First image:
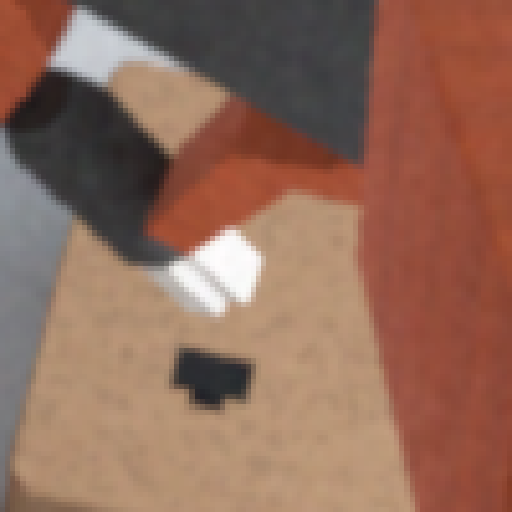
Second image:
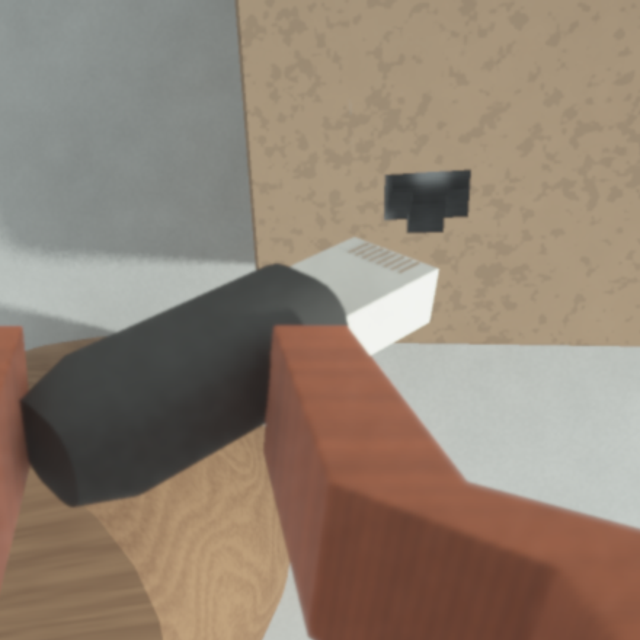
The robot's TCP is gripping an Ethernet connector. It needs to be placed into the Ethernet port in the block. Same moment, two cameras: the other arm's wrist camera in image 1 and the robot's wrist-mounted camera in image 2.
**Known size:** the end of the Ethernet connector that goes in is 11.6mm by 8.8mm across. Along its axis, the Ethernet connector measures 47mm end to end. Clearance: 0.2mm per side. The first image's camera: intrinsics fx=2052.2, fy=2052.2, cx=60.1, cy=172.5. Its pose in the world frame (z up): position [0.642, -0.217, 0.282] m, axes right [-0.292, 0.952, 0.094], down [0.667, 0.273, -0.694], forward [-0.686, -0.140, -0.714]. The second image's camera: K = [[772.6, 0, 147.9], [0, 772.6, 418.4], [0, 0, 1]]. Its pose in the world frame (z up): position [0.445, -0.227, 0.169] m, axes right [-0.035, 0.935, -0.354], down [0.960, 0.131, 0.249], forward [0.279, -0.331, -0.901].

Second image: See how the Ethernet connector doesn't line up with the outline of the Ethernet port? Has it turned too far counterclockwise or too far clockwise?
clockwise

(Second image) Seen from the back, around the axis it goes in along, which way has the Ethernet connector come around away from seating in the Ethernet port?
Clockwise

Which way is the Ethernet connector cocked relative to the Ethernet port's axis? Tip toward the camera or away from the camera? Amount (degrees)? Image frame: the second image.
Toward, 6.0°

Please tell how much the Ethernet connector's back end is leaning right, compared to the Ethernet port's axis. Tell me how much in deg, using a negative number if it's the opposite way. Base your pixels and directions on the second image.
-33.5

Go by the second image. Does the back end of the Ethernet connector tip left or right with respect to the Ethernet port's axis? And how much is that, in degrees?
Left, 33.5°
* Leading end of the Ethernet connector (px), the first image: (218, 279)
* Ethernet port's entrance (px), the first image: (212, 374)
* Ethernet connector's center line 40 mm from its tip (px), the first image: (65, 129)
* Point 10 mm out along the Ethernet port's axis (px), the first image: (218, 348)
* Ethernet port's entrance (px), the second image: (426, 195)
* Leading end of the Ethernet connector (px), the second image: (392, 277)
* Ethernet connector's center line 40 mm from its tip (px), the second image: (111, 420)
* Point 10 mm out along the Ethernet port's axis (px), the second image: (423, 216)
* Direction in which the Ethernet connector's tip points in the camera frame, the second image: [0.79, -0.41, 0.45]
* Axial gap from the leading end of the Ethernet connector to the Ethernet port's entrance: 32.7 mm
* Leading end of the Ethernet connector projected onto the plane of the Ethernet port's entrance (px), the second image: (409, 195)
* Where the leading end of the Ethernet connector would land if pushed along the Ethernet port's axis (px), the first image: (197, 370)

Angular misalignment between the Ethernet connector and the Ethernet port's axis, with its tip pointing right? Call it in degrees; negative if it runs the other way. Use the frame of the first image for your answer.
33.9

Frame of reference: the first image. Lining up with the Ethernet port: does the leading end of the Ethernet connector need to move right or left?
Right

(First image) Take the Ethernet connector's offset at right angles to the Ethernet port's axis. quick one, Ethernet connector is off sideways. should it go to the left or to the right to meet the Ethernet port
to the right

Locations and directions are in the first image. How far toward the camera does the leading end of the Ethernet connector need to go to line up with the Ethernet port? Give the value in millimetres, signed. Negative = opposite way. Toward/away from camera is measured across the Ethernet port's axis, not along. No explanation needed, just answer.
0.1
